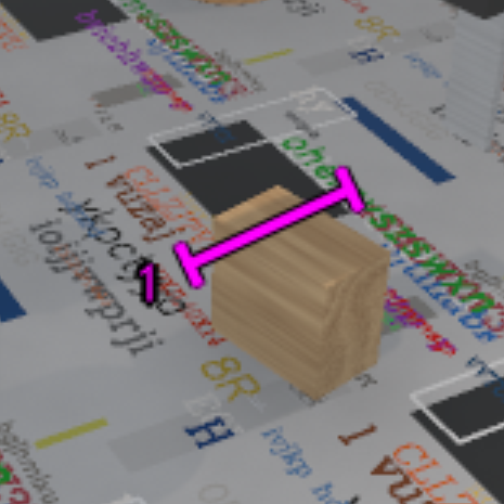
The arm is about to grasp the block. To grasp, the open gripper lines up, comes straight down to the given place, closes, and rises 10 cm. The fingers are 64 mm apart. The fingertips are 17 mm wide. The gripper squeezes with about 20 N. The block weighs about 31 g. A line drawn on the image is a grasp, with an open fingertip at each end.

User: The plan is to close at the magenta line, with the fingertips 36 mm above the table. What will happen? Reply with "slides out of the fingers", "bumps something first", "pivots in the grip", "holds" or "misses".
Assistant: holds
